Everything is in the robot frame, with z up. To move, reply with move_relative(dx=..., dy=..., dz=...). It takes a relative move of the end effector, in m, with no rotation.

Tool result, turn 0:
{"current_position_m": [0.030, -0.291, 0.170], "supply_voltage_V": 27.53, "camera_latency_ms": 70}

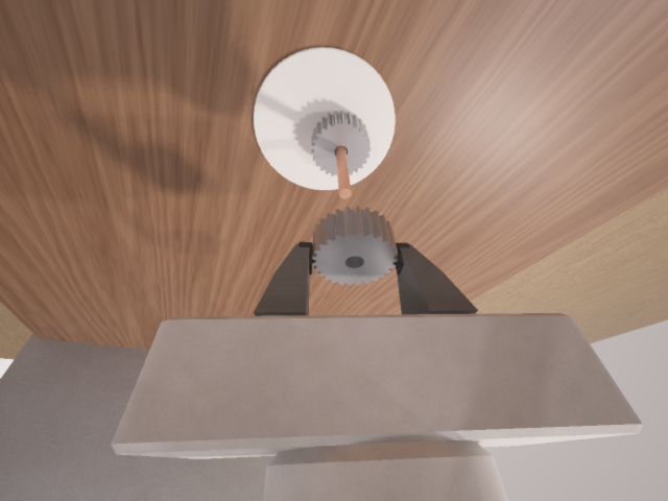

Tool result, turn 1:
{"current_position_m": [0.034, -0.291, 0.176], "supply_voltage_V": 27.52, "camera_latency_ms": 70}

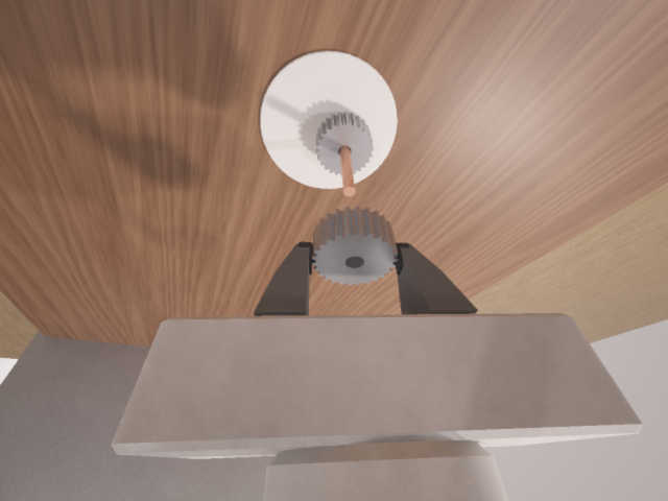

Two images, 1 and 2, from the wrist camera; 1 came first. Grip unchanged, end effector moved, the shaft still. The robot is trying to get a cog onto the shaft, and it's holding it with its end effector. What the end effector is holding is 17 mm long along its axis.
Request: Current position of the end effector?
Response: [0.034, -0.291, 0.176]
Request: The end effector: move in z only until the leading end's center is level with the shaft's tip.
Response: move_relative(dx=0.000, dy=0.000, dz=-0.036)
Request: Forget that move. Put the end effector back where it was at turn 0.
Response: move_relative(dx=-0.004, dy=0.000, dz=-0.006)
